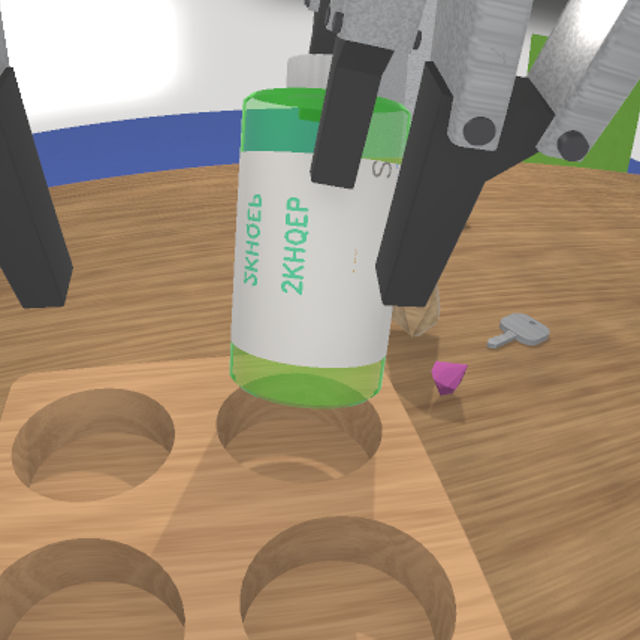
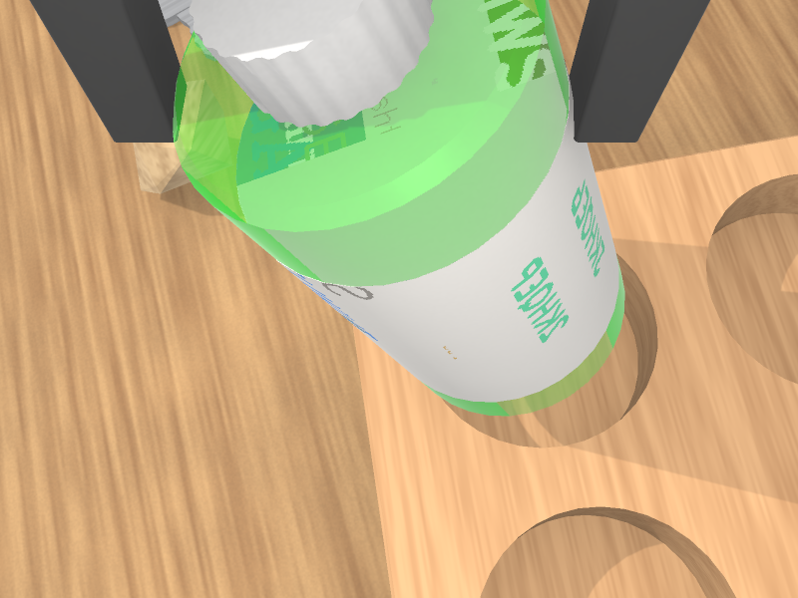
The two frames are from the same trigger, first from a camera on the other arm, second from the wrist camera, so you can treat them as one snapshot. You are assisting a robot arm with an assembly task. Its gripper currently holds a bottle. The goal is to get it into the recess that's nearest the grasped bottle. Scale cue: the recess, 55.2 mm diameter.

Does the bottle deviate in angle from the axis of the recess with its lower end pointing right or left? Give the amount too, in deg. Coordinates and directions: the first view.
left, 1°

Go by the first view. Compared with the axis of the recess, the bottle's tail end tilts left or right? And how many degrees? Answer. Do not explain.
right, 1°

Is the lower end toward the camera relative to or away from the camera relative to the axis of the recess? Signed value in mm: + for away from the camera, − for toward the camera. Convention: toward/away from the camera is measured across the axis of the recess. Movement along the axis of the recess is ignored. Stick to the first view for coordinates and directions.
+7.0

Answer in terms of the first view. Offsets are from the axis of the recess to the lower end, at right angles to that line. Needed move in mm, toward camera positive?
7.0 mm

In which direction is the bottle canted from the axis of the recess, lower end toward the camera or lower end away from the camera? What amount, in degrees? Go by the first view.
toward, 16°

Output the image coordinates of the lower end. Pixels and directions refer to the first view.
(305, 381)

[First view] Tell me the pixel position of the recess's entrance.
(299, 421)

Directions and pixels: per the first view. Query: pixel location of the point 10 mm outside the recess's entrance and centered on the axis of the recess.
(301, 398)

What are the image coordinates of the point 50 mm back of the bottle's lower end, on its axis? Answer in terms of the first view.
(318, 227)

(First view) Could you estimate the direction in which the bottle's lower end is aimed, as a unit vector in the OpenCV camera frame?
[-0.05, 0.91, 0.41]

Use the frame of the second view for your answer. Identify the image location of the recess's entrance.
(536, 329)

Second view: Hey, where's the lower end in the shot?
(508, 307)

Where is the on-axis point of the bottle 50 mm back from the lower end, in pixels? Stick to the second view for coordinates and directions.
(437, 197)

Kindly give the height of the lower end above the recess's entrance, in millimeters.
11.7 mm

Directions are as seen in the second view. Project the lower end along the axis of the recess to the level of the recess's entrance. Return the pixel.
(506, 324)

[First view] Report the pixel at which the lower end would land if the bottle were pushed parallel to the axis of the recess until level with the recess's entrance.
(303, 408)
